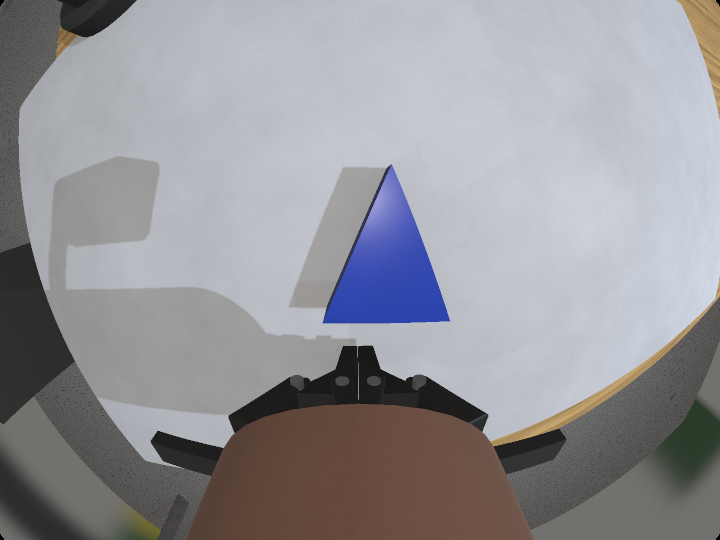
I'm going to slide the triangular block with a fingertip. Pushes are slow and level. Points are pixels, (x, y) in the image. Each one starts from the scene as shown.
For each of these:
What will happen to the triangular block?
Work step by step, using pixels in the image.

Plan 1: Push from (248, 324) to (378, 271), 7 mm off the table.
Center of mass: (387, 268)
The line of the push goes through the center of mass.
The fingertip meets that side 46° from head-on, so it slides along it, and the force ends up right of the center of mass.
That turns it counterclockwise.
Answer: It slides, and turns counterclockwise by about 25° (seen from above).

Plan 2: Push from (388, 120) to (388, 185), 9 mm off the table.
Center of mass: (387, 268)
The line of the push goes through the center of mass.
That leaves almost no lever to turn it.
Answer: It slides along with almost no turn.

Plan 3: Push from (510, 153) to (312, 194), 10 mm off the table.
Center of mass: (387, 268)
Looking along the push, its line passes 32 mm right of the center of mass.
Pushing on the right turns it counterclockwise.
Answer: It slides, and turns counterclockwise by about 50° (seen from above).

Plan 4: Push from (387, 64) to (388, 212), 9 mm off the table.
Center of mass: (387, 268)
The line of the push goes through the center of mass.
That leaves almost no lever to turn it.
Answer: It slides along with almost no turn.

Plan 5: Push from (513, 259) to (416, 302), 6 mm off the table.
Center of mass: (387, 268)
Looking along the push, its line passes 18 mm left of the center of mass.
Pushing on the left turns it clockwise.
Answer: It slides, and turns clockwise by about 30° (seen from above).

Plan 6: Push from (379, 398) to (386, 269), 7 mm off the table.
Center of mass: (387, 268)
The line of the push goes through the center of mass.
That leaves almost no lever to turn it.
Answer: It slides along with almost no turn.
